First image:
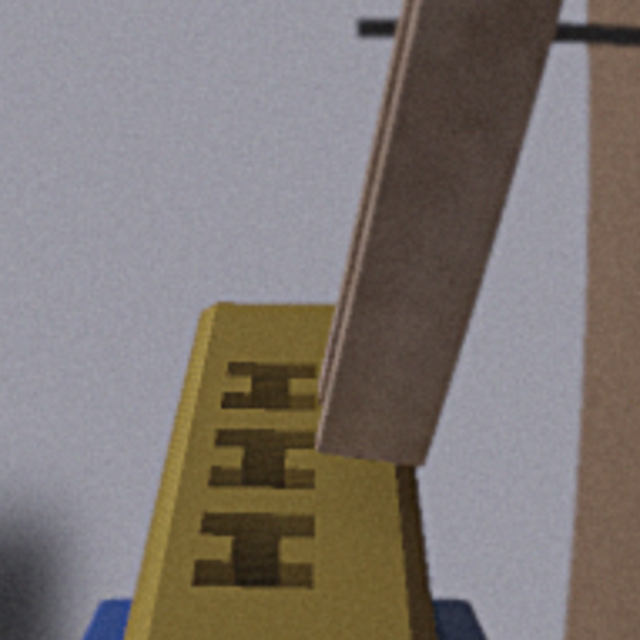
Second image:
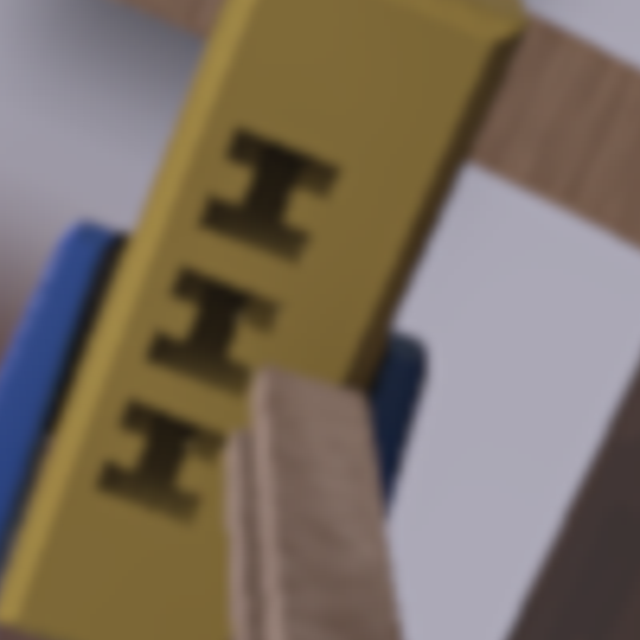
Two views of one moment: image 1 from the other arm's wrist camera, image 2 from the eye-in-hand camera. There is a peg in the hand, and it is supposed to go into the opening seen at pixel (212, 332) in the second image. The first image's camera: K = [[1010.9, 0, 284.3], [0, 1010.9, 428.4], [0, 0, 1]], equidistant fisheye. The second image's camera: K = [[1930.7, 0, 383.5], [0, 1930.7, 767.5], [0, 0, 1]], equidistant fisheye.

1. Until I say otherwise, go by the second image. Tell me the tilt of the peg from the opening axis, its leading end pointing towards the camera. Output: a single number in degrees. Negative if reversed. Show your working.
Leading end at (294, 421)
20 mm back along its center line: (308, 560)
If it were straight, that would be at (274, 521)
The difference has a component of 30.4 px away from the camera
At about 13.45 px/mm, that's 30.4 / 13.45 = 2.3 mm
Its back end leans asin(2.3 / 20) = 7° that way, so its leading end points towards the camera
Answer: 7
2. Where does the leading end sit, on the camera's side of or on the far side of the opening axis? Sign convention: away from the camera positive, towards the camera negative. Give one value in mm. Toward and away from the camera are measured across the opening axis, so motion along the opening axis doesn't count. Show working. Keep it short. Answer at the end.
The second image: leading end at (294, 421), opening at (212, 332)
The first image: leading end at (367, 431), opening at (263, 457)
Let g be the gap along the axis, d the offset away from the second image's camera, and s the offset to the right in the second image
s ≈ 8.0 mm
In the second image it looks 4.3 mm out along the axis: 0.32 g + 0.95 d - 0.08 s = 4.3
In the first image it looks 2.0 mm out along the axis: 0.83 g - 0.56 d + 0.03 s = 2.0
Solving: g = 4.6 mm, d = 3.7 mm
Answer: 3.7
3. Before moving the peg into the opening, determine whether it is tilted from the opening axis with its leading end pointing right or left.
Left
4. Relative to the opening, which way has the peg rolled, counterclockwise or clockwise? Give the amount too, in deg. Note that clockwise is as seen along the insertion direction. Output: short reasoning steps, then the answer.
Across its leading end, its midline runs from (251, 408) to (337, 434)
Matched to the opening, that would run from (251, 407) to (337, 435)
So it's rolled about 1° counterclockwise
Answer: Counterclockwise, 1°
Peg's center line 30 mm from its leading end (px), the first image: (462, 66)
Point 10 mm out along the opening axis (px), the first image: (262, 351)
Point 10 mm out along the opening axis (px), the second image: (197, 372)
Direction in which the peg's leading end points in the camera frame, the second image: [-0.08, -0.62, 0.78]
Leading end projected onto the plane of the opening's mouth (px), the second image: (298, 401)
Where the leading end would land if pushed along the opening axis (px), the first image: (365, 478)
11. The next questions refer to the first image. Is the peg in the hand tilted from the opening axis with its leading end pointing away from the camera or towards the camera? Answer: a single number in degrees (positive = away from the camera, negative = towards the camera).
6
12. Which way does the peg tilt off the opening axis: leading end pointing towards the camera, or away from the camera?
Away
